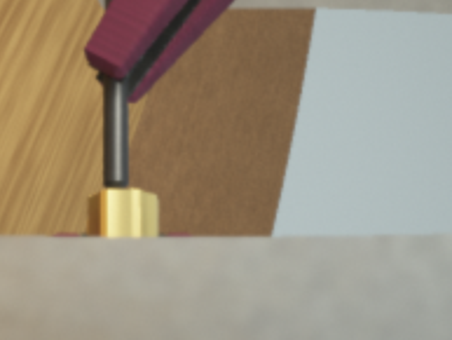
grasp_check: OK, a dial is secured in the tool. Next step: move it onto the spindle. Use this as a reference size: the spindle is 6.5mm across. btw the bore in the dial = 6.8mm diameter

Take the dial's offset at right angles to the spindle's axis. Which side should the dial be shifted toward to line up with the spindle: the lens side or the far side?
the far side

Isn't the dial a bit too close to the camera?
Yes

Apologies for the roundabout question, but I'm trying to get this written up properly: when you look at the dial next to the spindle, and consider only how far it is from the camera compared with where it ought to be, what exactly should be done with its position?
Move it farther from the camera

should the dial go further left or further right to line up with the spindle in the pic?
further left
